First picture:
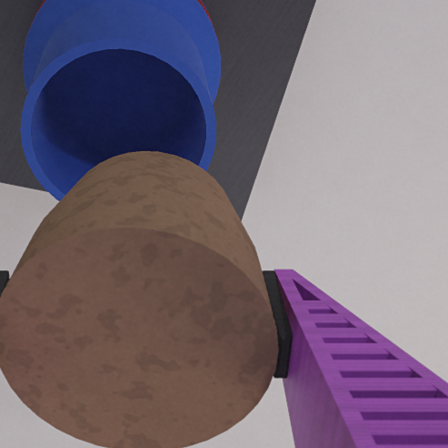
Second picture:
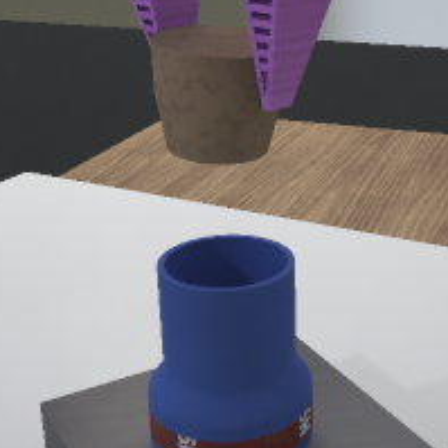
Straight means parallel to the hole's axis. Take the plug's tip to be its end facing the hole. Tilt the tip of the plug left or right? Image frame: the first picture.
Left
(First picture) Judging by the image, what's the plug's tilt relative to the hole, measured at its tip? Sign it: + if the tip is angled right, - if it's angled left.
5°
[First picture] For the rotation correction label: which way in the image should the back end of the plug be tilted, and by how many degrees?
Right, 5°
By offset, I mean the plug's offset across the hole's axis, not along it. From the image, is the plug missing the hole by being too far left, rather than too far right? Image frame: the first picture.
No
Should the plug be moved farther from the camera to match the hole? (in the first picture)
No
